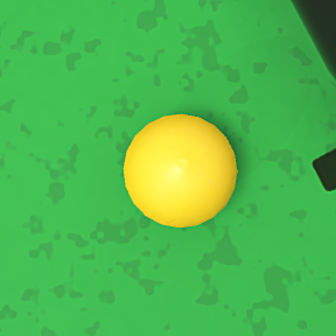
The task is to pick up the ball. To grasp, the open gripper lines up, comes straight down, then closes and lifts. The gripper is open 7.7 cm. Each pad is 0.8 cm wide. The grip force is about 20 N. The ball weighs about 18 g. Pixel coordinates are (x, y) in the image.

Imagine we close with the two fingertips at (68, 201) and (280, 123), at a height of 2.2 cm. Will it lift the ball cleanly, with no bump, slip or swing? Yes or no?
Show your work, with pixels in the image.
Way in: clear.
The fingers overlap it by 1.6 cm from their tips.
Width at the pads: 3.7 cm
Once gripped, the pads press on it about 10° from head-on.
Weight: about 18 g
Center of mass: (180, 170), 0.3 cm horizontally from the middle of where it's gripped
The pads can hold that.
Answer: Yes
